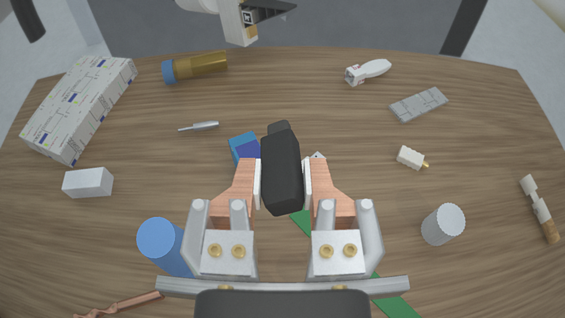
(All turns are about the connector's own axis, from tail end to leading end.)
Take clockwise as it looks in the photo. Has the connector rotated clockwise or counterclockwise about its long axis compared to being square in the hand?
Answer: counterclockwise
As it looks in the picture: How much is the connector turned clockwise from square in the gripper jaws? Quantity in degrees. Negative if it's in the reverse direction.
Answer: -23
